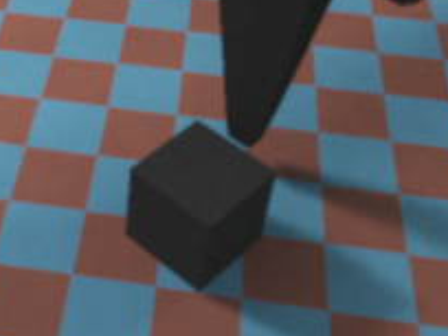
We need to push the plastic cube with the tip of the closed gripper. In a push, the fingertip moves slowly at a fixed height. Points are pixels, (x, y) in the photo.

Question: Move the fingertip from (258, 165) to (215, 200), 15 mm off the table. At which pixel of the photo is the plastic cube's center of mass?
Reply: (198, 204)

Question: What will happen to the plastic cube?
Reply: It slides along with almost no turn.
